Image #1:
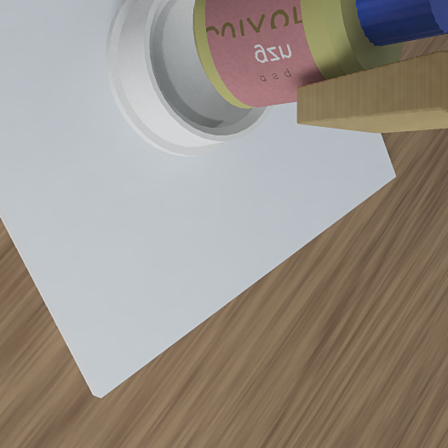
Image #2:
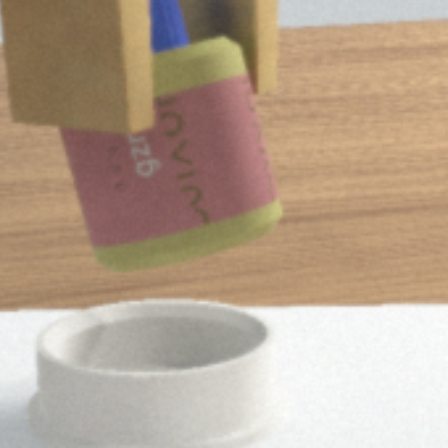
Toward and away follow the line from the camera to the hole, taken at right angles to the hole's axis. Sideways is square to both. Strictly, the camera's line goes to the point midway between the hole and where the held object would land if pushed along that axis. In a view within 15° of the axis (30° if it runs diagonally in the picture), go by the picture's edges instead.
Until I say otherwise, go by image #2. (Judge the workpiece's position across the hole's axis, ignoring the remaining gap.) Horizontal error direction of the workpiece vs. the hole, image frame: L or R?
R
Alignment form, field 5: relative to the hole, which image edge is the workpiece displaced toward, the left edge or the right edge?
Right edge
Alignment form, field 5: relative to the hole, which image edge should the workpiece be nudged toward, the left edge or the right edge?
Left edge
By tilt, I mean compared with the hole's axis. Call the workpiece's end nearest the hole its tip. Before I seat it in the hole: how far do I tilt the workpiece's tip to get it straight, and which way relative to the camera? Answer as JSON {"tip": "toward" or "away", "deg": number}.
{"tip": "away", "deg": 8.9}
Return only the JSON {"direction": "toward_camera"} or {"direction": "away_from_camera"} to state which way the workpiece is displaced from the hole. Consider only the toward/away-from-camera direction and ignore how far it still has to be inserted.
{"direction": "toward_camera"}
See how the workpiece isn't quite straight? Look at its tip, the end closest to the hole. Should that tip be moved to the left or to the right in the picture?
Left
